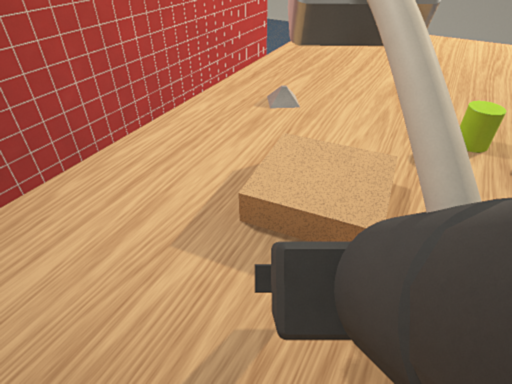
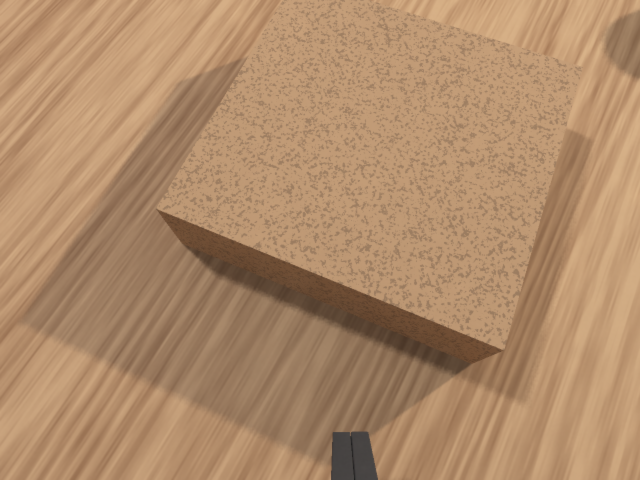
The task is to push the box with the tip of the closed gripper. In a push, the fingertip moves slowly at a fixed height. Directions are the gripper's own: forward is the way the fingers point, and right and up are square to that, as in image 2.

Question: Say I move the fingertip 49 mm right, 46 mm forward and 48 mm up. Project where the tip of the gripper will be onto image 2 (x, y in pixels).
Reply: (474, 262)

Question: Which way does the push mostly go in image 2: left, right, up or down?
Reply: up

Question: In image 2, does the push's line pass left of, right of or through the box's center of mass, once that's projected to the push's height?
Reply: Right of it

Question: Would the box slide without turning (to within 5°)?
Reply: No.
